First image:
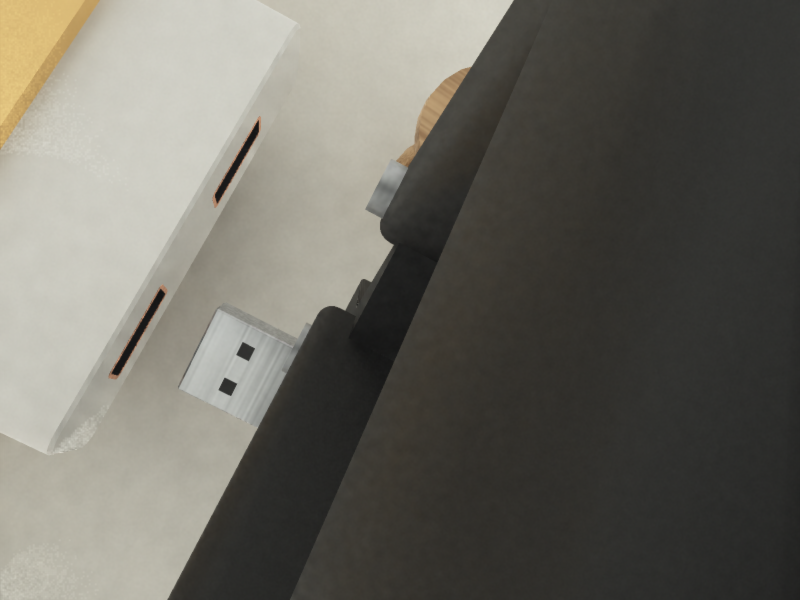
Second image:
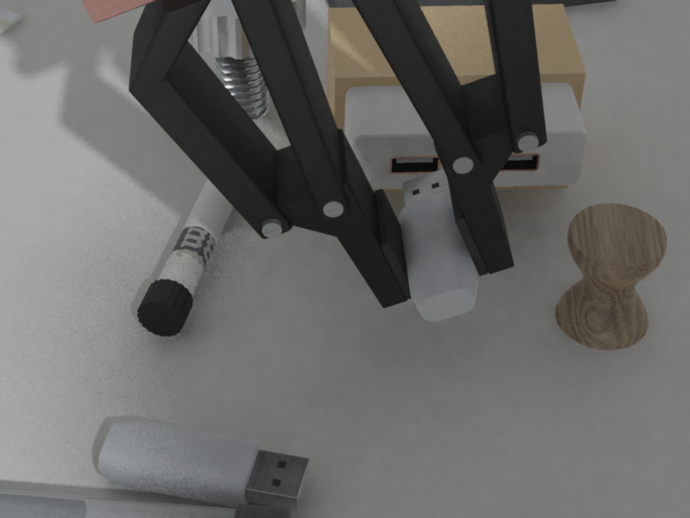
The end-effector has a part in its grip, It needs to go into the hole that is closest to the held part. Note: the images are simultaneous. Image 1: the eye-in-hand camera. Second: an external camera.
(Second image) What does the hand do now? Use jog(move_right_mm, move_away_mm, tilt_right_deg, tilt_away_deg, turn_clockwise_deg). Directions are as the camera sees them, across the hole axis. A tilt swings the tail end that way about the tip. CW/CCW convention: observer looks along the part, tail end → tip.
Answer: jog(-2.2, 0.4, 0, 0, 22)
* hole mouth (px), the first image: (138, 332)
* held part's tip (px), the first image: (200, 344)
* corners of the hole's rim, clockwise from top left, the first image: (160, 287), (165, 293), (118, 375), (110, 373)
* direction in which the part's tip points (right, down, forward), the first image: [-0.88, -0.46, -0.09]
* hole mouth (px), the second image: (414, 165)
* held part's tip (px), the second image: (426, 181)
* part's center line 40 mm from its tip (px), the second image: (443, 287)
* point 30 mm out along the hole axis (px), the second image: (427, 240)
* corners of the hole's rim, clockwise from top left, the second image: (392, 158), (438, 157), (437, 171), (391, 172)
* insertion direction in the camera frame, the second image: [-0.06, -0.67, 0.74]
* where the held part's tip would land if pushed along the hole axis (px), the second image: (423, 162)
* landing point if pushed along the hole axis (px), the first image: (146, 317)
